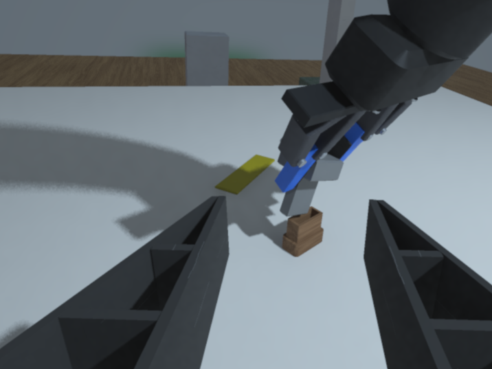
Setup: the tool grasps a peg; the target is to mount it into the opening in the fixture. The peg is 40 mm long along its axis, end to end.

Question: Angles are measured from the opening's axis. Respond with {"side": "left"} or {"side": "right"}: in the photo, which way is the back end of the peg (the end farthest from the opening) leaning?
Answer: {"side": "right"}
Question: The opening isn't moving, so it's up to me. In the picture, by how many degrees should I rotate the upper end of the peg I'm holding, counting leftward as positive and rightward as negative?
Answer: 12°
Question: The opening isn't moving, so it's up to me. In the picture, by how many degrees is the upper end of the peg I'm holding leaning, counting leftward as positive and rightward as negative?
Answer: -12°
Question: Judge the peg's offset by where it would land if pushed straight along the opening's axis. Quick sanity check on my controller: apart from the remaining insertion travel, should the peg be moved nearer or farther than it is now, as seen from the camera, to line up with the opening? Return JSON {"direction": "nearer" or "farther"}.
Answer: {"direction": "farther"}
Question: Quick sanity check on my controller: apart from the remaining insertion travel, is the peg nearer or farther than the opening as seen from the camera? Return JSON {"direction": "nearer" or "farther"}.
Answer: {"direction": "nearer"}
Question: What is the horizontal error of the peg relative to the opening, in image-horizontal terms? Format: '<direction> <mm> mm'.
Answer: left 7.8 mm
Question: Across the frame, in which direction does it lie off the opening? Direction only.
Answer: left
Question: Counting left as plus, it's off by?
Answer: 7.8 mm
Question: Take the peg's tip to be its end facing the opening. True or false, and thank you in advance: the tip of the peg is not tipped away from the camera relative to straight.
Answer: True
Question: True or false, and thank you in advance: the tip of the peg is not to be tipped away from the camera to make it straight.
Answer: False
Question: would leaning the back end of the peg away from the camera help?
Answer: no
